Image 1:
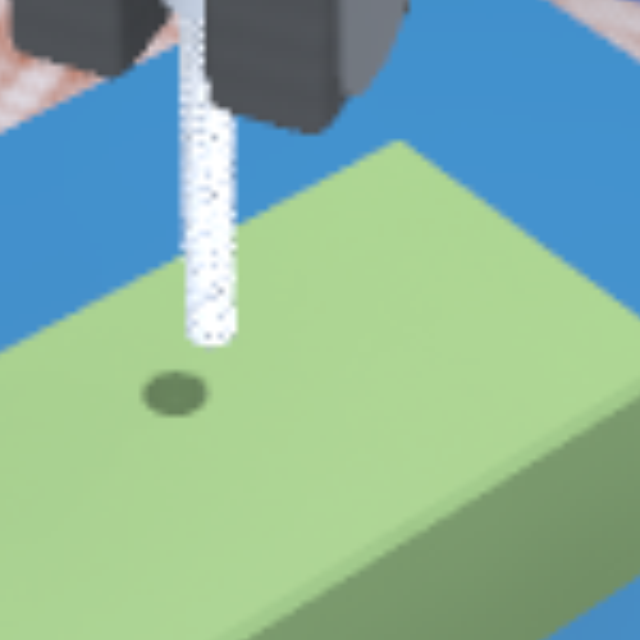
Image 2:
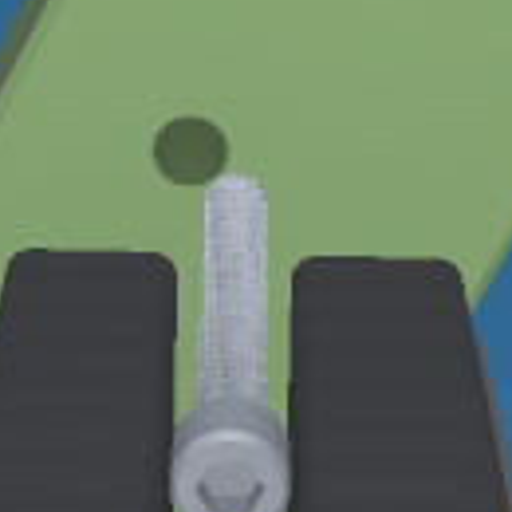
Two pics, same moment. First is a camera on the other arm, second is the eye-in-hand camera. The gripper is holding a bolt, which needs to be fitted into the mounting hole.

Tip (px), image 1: (210, 332)
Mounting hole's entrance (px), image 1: (175, 392)
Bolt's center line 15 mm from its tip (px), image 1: (207, 132)
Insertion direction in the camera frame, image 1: [0.02, 0.68, 0.74]
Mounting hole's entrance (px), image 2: (190, 153)
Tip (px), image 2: (235, 199)
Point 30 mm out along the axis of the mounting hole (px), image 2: (169, 445)
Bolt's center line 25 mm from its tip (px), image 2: (230, 458)
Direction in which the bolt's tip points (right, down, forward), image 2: [0.02, -0.22, 0.98]
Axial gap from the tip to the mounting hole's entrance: 5.9 mm
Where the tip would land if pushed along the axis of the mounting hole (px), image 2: (236, 153)
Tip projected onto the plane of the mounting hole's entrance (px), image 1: (211, 403)
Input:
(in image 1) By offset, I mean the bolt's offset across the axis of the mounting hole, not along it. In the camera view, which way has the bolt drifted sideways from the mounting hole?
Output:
To the right
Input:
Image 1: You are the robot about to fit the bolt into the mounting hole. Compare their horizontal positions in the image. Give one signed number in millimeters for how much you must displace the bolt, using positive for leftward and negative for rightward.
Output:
+2.2 mm
